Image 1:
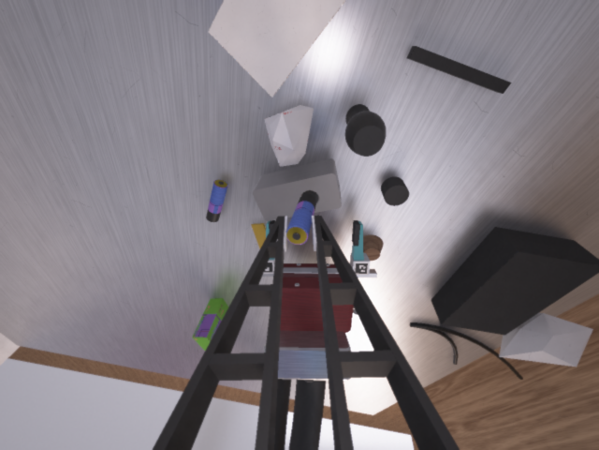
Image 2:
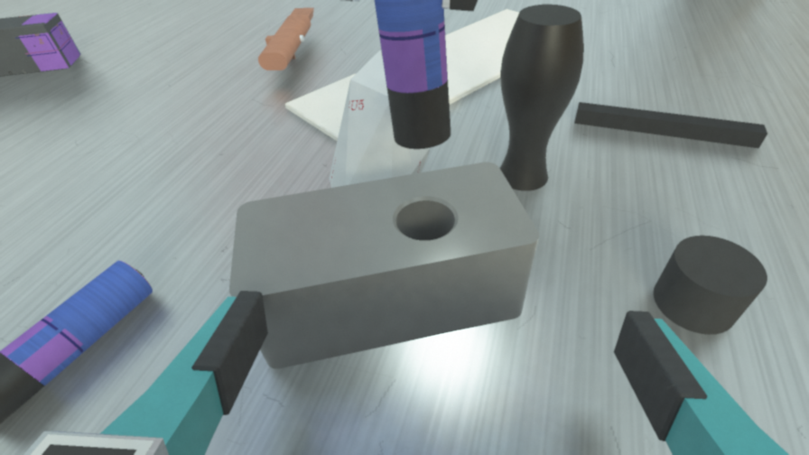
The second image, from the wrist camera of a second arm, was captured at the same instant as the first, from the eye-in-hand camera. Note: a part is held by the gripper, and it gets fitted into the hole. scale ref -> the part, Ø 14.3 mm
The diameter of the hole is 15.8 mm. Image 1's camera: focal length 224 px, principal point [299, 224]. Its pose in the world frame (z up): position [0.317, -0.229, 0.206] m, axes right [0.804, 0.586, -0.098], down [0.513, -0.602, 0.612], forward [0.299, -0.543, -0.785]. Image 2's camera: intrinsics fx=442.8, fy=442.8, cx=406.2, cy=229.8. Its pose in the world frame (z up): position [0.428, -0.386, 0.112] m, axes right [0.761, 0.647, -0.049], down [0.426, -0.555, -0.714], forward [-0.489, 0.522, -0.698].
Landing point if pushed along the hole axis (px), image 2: [424, 196]
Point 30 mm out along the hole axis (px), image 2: [422, 116]
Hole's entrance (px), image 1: [309, 198]
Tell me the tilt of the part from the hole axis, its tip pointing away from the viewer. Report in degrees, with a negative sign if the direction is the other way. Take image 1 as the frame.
6
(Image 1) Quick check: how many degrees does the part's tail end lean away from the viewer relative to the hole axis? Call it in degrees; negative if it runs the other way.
-6
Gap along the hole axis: 19.3 mm
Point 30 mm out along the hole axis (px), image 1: [307, 218]
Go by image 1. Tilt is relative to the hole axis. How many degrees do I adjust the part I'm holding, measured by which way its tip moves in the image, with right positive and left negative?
-5°
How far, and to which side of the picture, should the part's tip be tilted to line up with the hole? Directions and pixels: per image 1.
5° to the left
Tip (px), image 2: [422, 136]
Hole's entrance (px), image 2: [425, 217]
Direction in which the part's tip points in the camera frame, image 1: [0.17, -0.51, 0.84]
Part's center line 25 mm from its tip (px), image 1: [303, 216]
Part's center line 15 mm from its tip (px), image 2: [416, 76]
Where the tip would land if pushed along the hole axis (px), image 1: [309, 190]
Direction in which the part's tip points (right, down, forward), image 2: [0.11, 0.79, 0.60]
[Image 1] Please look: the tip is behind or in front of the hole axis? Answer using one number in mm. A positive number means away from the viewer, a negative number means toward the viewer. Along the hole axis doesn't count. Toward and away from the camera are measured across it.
-8.6
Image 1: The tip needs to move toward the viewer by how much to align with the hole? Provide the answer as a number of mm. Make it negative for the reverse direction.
-8.6
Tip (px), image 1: [307, 201]
